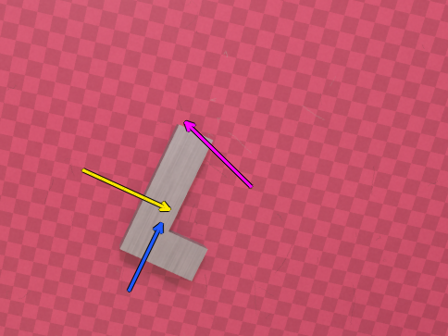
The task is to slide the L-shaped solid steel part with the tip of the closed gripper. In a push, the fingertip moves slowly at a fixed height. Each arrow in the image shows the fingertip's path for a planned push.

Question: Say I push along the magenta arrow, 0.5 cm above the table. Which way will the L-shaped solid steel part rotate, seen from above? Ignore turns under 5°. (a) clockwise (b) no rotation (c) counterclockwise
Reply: c
